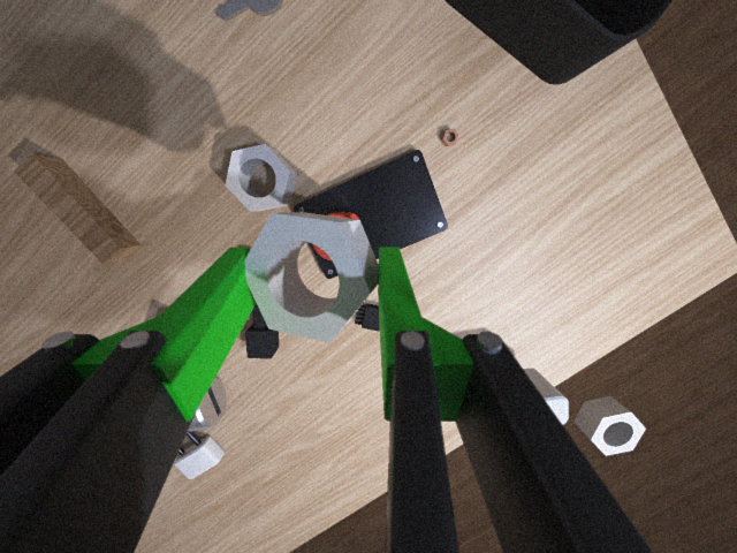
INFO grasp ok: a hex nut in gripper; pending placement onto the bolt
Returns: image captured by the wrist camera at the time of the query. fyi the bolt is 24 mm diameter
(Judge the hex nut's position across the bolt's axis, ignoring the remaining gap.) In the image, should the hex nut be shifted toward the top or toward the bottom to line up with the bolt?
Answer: Toward the top

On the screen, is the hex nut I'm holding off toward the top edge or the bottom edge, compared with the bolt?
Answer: bottom

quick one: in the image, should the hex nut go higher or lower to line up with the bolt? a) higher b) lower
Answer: a

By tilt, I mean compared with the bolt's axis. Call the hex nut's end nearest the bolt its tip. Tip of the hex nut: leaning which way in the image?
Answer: Right

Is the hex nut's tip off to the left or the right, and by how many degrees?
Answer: The right, 14°
